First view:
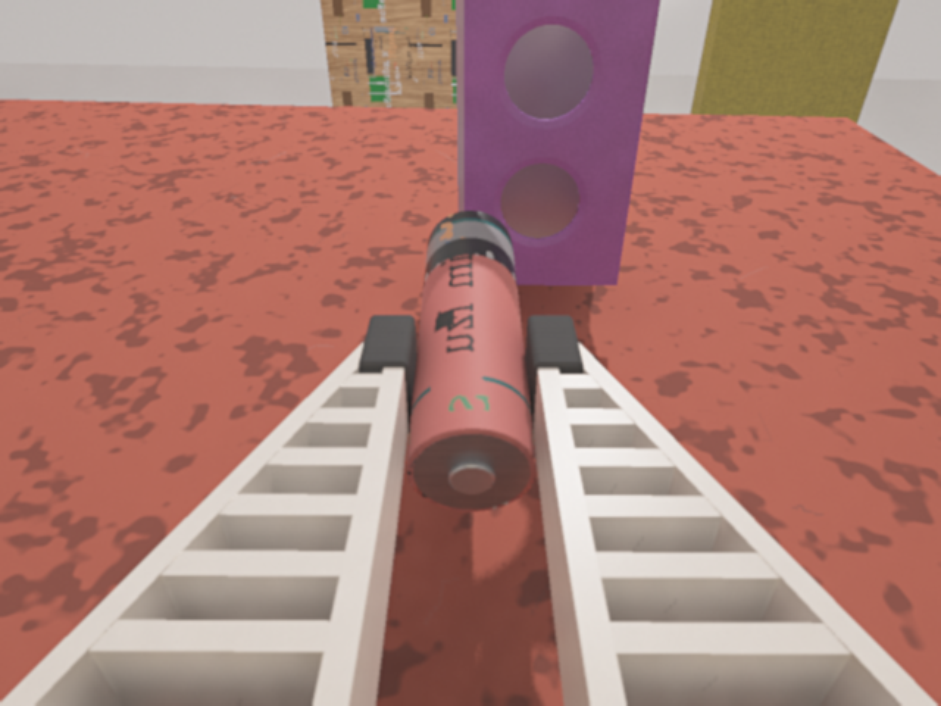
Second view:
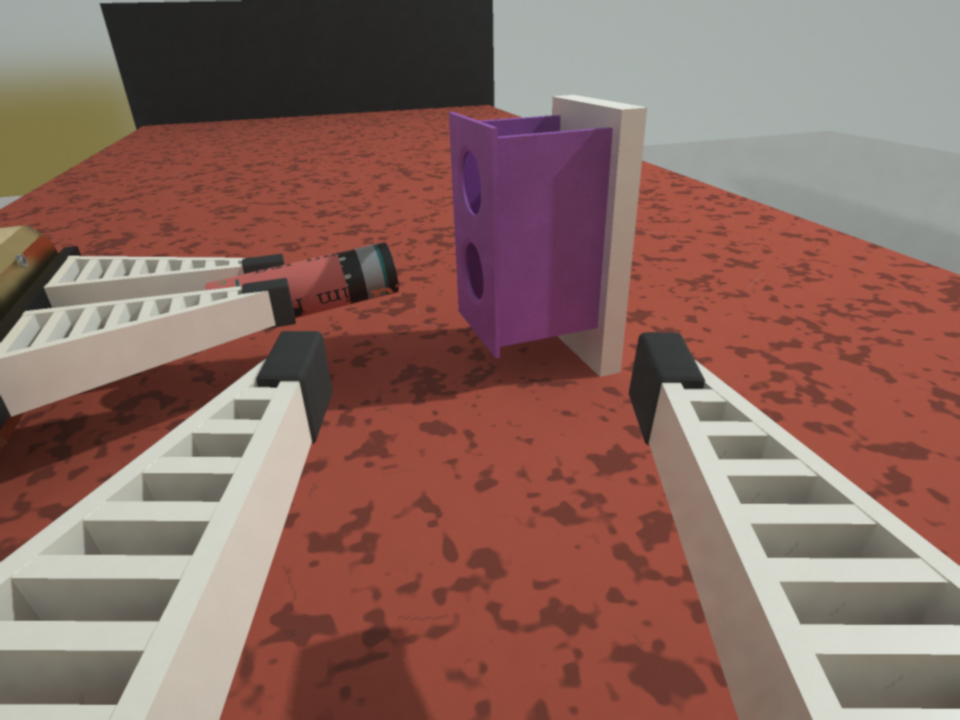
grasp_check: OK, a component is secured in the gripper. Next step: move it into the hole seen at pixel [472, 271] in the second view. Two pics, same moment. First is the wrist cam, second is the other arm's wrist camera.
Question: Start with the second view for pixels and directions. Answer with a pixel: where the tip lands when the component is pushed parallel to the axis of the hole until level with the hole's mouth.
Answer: (457, 257)
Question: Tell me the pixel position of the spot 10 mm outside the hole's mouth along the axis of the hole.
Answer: (447, 275)
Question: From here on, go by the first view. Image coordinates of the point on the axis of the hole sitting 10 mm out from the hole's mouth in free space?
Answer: (543, 217)
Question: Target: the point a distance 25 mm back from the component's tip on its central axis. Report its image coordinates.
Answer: (470, 308)
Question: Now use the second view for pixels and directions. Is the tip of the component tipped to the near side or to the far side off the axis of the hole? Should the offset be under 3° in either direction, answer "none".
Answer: none
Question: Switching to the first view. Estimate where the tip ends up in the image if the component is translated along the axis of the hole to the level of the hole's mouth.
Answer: (470, 205)
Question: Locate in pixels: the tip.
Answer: (469, 248)
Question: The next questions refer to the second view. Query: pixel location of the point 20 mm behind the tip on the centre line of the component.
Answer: (343, 278)
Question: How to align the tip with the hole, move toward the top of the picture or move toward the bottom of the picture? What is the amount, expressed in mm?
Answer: 6.5 mm down
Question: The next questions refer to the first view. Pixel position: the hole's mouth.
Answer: (540, 203)
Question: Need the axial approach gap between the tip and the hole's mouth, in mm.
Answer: 27.8
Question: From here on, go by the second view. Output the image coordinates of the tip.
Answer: (392, 267)
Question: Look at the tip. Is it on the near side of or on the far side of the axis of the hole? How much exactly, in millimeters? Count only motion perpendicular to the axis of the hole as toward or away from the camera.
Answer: 18.8 mm to the far side
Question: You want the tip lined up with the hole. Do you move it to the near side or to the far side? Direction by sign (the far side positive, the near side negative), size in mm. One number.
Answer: -18.8
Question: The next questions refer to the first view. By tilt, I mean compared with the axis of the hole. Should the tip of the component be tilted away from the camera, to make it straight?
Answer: Yes
